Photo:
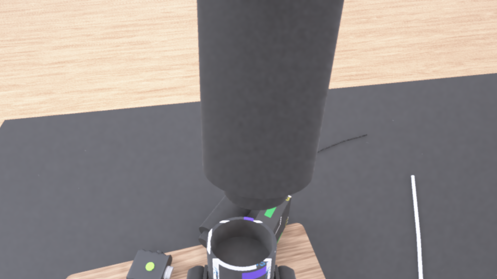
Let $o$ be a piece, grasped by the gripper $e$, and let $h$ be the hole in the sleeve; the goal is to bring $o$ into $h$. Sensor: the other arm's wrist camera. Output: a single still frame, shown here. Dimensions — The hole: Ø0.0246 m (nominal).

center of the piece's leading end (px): (255, 189)
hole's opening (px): (241, 240)
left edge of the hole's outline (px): (210, 239)
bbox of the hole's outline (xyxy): [210, 219, 273, 266]
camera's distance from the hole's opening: 12.2 cm
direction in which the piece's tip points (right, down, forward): [-0.02, 0.88, 0.48]
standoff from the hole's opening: 24.8 mm
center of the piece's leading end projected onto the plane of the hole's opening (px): (253, 240)

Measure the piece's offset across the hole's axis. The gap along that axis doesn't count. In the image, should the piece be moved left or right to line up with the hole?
Left

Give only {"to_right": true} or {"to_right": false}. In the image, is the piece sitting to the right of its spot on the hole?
{"to_right": true}

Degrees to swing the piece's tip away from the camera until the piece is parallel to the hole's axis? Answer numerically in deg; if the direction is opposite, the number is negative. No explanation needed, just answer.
0.8

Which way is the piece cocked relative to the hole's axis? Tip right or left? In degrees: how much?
1.1° left
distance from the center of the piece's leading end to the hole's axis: 4.6 mm
